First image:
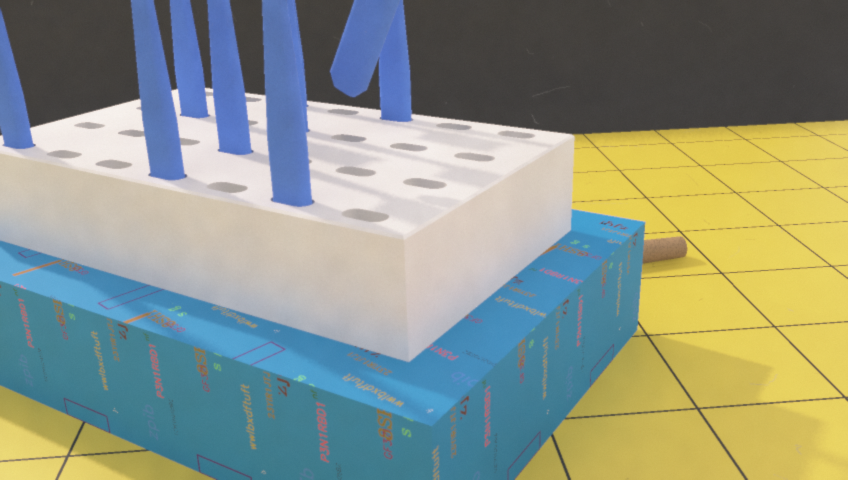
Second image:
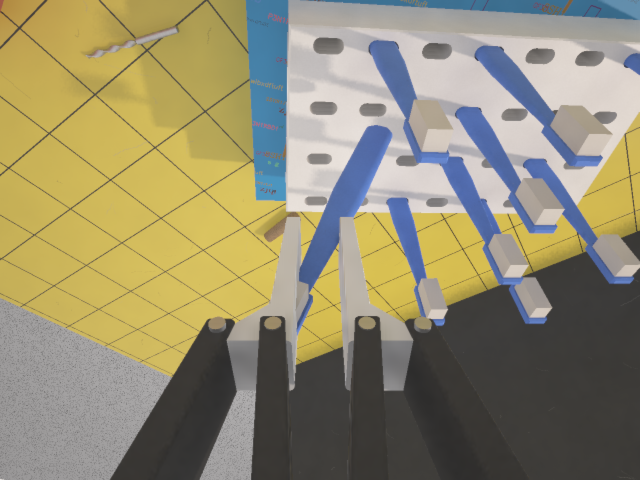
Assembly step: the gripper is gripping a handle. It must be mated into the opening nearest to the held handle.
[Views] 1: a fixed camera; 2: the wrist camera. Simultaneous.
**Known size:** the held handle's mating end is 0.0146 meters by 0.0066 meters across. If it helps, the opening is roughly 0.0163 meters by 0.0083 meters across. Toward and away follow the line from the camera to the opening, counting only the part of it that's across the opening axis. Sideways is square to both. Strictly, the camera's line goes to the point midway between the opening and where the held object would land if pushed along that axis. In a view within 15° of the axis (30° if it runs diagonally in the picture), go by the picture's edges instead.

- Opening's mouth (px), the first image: (355, 171)
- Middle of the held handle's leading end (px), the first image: (344, 90)
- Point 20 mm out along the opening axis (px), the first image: (352, 116)
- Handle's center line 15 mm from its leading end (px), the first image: (359, 50)
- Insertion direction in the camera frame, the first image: [0.03, 0.93, 0.38]
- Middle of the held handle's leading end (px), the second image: (380, 129)
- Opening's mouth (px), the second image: (372, 110)
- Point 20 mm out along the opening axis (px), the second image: (378, 127)
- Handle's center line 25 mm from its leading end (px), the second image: (367, 156)
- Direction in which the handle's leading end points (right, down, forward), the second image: [0.35, -0.69, 0.63]
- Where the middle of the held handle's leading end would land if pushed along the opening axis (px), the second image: (372, 101)
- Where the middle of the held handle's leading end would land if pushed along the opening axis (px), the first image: (350, 175)
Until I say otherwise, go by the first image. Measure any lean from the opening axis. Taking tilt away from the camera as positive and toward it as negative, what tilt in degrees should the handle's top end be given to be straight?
+12°
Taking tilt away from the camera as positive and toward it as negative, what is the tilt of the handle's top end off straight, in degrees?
-12°
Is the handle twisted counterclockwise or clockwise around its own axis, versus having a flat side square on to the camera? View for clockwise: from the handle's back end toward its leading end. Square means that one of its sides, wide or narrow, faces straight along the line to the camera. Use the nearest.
Clockwise
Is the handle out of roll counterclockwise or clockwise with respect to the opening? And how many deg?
Counterclockwise, 2°
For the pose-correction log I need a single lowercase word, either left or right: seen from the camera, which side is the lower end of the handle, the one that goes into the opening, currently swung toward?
left
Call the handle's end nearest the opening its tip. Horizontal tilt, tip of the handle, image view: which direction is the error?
Left
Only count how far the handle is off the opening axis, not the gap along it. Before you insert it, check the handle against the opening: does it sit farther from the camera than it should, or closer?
Closer
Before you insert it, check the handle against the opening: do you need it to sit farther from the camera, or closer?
Farther
